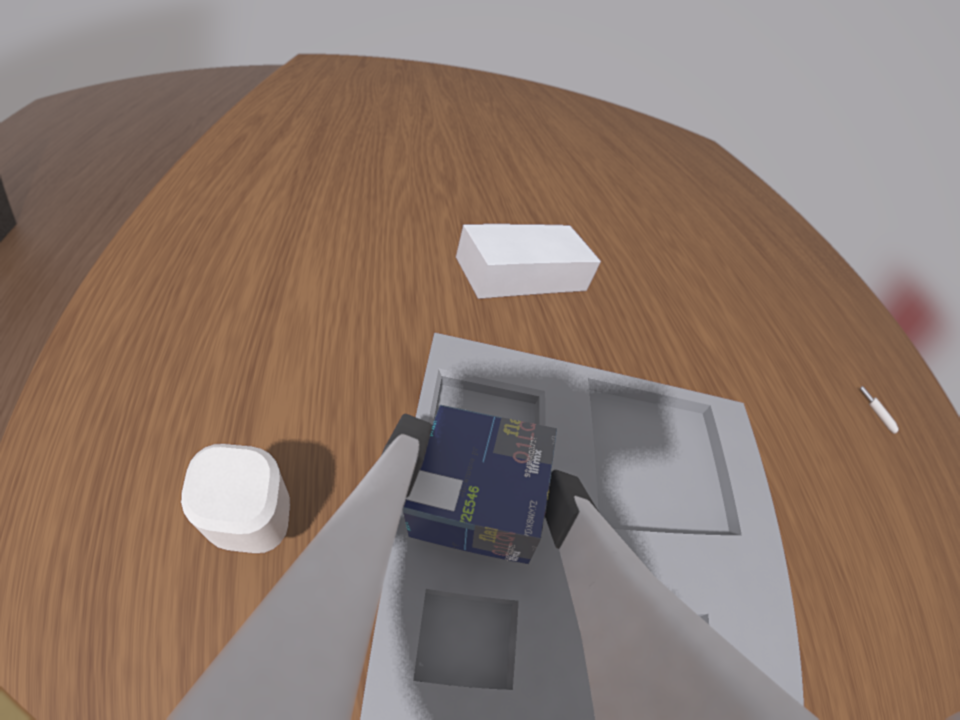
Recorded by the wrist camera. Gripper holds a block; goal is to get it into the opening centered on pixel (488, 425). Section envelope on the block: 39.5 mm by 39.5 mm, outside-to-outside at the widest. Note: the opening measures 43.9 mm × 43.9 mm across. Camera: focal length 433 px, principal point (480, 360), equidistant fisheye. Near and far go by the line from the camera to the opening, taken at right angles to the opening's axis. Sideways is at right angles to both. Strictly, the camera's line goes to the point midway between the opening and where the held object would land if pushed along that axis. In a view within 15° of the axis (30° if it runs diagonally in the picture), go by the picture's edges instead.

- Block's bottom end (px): (481, 500)
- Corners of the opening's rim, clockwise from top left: (442, 372), (540, 393), (540, 483), (425, 463)
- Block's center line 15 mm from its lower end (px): (484, 478)
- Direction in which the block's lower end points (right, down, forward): [-0.06, 0.71, 0.70]
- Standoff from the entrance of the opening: 6 mm
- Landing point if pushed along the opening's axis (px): (477, 506)
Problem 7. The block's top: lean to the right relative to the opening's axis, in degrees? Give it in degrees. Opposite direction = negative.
-10
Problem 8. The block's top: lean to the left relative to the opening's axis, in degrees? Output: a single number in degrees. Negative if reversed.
10
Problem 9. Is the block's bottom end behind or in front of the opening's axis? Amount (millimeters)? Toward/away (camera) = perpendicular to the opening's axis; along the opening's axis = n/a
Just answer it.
In front, 34 mm
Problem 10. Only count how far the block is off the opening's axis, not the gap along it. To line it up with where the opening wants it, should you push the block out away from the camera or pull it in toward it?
Push out
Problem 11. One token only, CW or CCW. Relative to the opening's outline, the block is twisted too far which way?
CW
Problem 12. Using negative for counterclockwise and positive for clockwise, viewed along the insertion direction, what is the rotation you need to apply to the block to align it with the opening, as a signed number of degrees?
-8°
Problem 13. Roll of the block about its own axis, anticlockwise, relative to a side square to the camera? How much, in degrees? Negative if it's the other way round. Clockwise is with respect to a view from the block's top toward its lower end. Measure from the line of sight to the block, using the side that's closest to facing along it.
-6
